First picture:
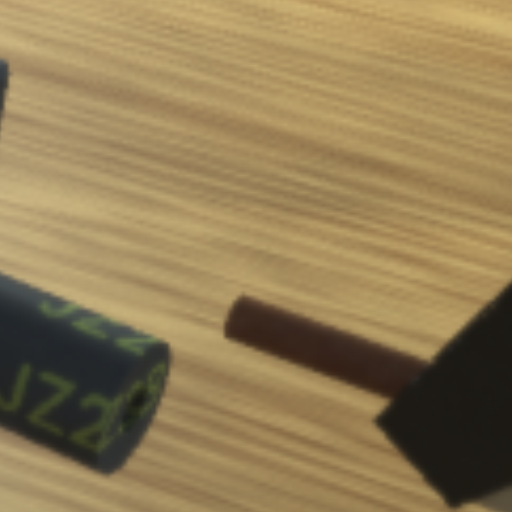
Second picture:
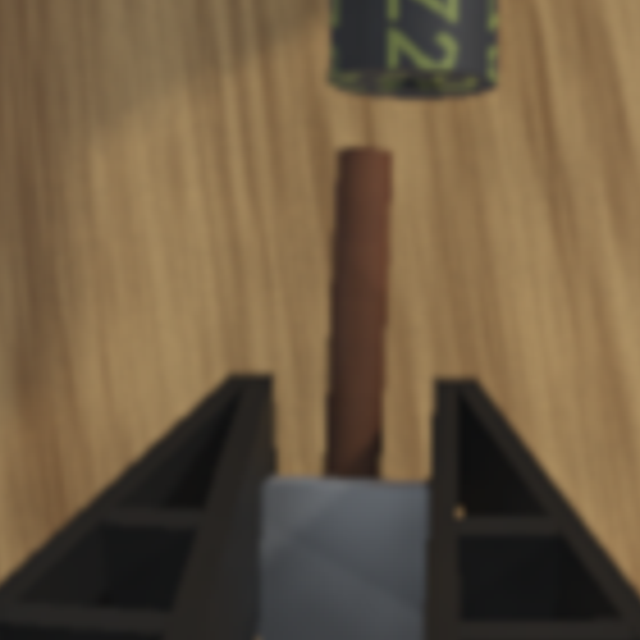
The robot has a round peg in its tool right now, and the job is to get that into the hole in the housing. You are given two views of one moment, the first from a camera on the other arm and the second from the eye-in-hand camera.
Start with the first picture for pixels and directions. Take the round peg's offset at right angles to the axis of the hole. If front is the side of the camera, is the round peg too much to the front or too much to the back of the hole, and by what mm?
Too much to the front, 11 mm.

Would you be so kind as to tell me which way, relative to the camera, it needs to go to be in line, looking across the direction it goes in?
Away from the camera

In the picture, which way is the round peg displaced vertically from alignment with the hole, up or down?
Up

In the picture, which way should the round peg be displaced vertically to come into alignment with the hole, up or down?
Down
